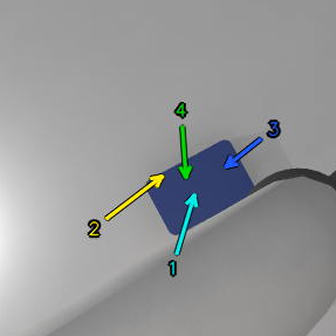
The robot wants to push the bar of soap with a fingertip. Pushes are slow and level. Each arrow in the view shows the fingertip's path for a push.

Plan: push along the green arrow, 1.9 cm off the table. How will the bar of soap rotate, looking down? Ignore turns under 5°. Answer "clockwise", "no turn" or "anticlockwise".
anticlockwise
